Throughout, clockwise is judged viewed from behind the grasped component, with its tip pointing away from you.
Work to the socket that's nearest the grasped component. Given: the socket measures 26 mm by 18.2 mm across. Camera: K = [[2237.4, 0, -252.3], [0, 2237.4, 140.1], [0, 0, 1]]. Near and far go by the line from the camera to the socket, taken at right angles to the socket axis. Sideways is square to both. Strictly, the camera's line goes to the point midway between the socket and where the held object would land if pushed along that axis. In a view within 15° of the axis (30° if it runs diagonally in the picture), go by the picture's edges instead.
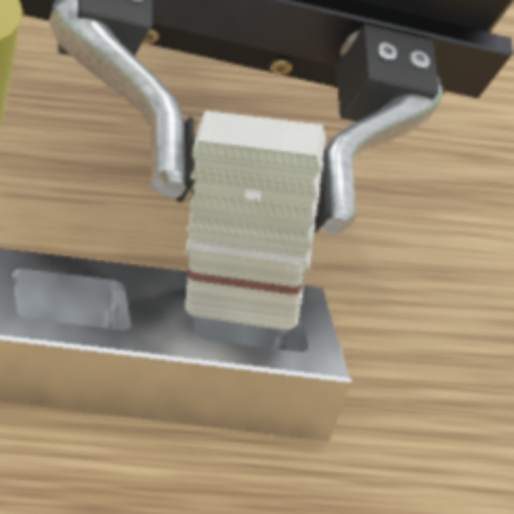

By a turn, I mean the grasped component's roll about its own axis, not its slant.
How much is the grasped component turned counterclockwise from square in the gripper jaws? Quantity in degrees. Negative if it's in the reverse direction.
-15
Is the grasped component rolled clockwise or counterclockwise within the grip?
clockwise
